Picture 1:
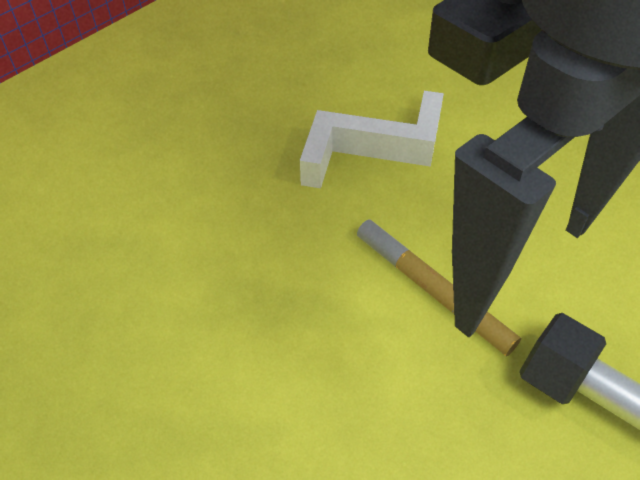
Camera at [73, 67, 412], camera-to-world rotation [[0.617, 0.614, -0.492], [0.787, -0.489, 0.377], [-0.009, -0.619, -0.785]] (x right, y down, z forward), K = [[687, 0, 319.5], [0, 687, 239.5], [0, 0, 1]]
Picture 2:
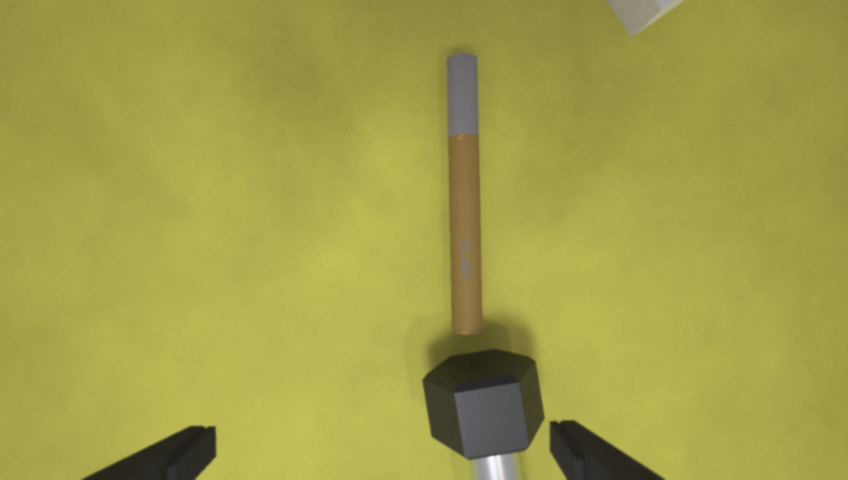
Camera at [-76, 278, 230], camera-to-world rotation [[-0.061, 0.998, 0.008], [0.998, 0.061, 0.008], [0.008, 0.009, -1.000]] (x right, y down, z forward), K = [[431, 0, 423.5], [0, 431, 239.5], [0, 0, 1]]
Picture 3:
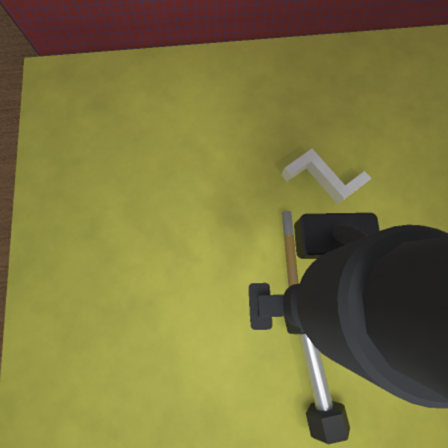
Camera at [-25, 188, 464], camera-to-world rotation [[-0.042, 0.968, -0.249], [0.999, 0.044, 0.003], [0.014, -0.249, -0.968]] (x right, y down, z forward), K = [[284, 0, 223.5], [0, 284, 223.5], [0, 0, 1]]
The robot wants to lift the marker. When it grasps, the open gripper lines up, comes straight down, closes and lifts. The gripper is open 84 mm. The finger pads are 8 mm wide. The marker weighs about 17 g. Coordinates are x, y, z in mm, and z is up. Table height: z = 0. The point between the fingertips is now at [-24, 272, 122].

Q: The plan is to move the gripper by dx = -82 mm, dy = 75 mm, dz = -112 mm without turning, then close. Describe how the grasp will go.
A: A finger hits the marker on the way in.
